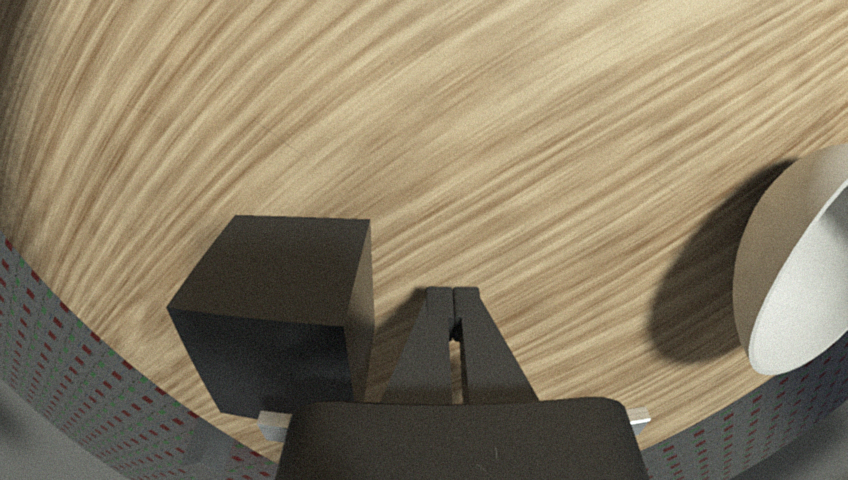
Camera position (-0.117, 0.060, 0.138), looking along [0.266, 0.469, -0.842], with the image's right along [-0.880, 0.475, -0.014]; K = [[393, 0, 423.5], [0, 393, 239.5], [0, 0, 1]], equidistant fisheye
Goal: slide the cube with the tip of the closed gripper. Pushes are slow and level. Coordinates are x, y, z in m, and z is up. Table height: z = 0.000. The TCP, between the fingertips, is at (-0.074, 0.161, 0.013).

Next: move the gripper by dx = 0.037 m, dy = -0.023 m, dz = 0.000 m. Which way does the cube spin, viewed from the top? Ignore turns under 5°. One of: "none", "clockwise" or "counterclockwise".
none
